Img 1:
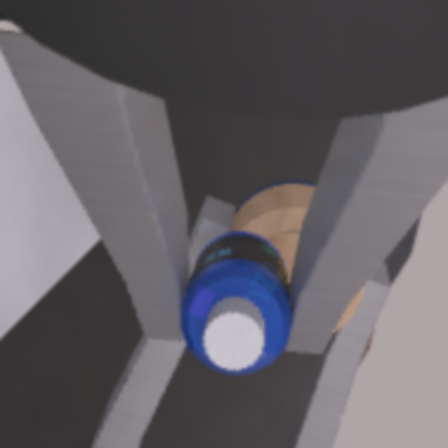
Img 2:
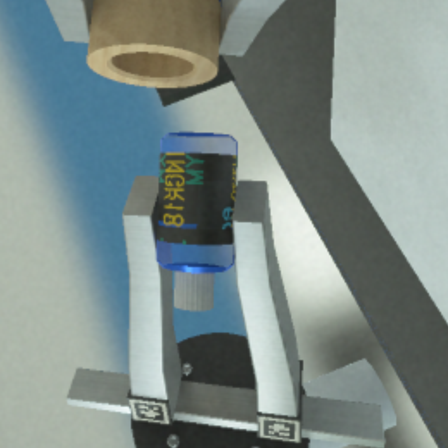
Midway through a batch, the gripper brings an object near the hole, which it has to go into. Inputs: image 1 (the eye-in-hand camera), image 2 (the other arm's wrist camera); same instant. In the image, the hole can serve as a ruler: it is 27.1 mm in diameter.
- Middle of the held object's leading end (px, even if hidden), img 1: [240, 277]
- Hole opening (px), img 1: [293, 279]
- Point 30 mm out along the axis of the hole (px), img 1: [295, 324]
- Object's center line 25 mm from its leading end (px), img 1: [237, 303]
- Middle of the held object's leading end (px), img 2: [199, 134]
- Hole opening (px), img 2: [152, 68]
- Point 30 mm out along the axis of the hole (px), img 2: [144, 159]
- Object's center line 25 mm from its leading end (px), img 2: [196, 213]
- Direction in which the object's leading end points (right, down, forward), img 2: [0.04, -1.00, 0.09]
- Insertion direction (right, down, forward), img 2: [0.07, -0.97, 0.23]
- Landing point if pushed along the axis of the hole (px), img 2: [202, 75]
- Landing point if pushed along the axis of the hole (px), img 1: [242, 250]
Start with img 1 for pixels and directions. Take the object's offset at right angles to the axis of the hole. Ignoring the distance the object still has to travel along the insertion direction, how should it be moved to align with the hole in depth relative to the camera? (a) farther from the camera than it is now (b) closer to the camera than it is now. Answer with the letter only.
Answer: a
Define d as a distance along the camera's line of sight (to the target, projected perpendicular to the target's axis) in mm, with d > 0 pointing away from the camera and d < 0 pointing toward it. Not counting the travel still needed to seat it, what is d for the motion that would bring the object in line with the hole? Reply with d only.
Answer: 8.8
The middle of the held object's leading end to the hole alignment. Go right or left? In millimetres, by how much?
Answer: 14.8 mm right
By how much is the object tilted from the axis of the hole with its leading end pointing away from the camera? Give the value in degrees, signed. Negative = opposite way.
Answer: 8
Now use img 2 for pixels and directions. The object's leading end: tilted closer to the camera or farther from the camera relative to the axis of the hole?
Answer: Closer
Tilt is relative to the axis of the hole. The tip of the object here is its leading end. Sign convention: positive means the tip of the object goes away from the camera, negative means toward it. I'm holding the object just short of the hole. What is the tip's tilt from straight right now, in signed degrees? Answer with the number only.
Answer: -8
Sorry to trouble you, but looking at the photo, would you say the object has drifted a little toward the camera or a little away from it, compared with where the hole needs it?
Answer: away
